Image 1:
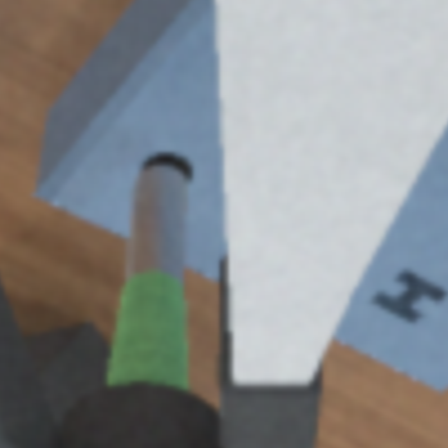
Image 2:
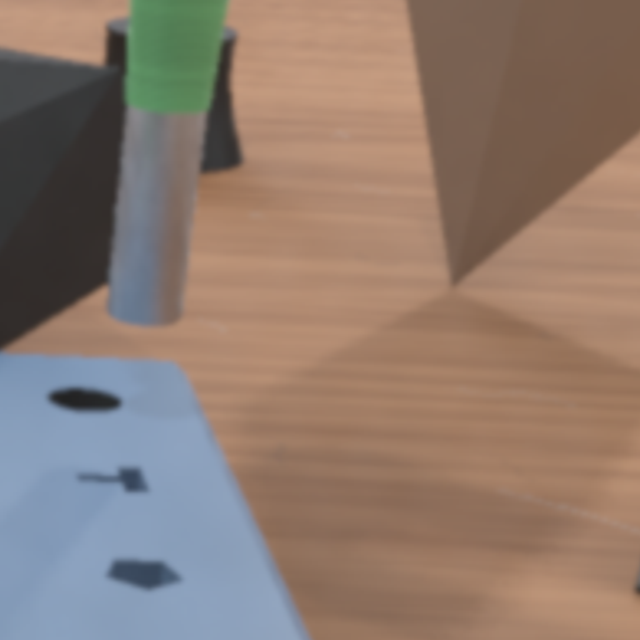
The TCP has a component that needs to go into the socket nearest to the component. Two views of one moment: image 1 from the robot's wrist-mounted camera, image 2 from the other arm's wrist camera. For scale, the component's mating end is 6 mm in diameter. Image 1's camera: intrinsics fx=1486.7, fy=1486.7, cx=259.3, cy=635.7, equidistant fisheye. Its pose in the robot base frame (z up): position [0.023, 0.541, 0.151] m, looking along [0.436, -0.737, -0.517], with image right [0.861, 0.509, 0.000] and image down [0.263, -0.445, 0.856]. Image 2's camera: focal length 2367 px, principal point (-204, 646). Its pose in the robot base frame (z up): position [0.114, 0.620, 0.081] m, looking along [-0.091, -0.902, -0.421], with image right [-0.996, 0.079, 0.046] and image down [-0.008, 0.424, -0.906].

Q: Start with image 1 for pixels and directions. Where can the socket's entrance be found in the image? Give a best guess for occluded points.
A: (166, 172)
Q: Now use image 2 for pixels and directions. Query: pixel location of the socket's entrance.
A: (84, 400)
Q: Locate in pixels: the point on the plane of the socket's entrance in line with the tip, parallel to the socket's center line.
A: (132, 421)
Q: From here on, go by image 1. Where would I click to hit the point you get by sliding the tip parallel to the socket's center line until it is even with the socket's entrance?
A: (164, 134)
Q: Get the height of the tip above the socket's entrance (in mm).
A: 9 mm
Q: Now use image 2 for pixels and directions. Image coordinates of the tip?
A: (143, 315)
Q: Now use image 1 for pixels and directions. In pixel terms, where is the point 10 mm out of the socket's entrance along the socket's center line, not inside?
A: (162, 230)
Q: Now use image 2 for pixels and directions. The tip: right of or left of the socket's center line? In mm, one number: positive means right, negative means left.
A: 4
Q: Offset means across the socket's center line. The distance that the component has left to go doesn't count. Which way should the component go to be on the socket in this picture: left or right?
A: left
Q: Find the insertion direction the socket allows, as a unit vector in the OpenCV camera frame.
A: [-0.05, 0.91, 0.42]
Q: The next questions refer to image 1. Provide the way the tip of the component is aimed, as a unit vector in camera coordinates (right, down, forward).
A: [0.00, -0.86, 0.52]
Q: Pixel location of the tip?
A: (160, 185)
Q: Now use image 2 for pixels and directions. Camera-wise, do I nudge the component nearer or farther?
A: farther
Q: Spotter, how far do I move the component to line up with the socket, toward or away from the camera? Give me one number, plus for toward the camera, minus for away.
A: -4 mm
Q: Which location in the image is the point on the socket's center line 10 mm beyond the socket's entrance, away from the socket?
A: (96, 283)
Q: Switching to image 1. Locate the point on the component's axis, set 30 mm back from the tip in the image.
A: (147, 390)
